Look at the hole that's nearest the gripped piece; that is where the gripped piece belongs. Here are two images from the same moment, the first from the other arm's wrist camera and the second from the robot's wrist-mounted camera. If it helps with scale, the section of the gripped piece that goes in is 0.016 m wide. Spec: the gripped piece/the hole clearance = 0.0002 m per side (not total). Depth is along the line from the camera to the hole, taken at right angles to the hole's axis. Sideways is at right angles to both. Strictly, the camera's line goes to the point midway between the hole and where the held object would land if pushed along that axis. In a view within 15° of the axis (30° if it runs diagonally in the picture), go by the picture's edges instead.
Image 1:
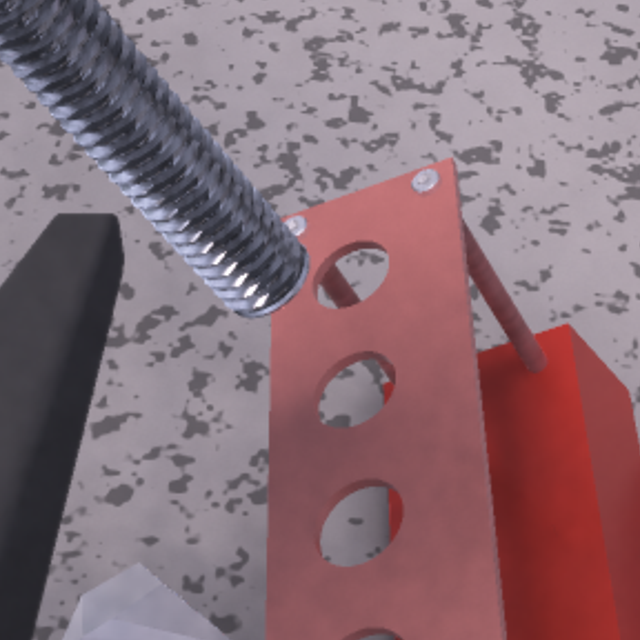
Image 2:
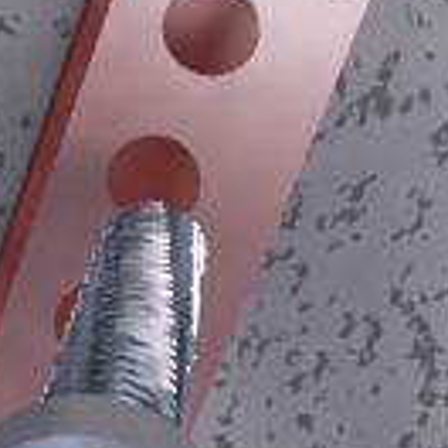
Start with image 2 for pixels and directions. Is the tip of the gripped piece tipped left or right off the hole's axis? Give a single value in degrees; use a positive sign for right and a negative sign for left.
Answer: 3

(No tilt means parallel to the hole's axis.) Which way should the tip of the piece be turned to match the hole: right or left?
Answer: Left

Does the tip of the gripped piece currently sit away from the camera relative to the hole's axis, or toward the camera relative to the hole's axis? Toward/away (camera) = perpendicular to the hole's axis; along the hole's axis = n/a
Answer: Away

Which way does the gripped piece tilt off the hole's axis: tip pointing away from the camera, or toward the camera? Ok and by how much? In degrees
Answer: 2 deg away
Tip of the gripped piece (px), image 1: (270, 281)
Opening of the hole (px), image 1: (354, 389)
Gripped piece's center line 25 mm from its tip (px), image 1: (185, 184)
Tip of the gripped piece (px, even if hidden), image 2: (152, 249)
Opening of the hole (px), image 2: (153, 181)
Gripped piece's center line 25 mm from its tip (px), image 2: (139, 303)
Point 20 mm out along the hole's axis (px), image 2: (152, 214)
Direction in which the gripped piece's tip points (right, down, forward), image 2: [0.11, -0.42, 0.90]
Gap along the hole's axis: 33 mm
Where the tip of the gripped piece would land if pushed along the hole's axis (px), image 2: (153, 190)
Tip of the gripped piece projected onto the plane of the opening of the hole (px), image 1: (357, 394)

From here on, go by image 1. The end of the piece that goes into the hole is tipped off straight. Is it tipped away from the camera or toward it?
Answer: toward

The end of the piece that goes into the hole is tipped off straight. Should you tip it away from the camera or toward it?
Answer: away
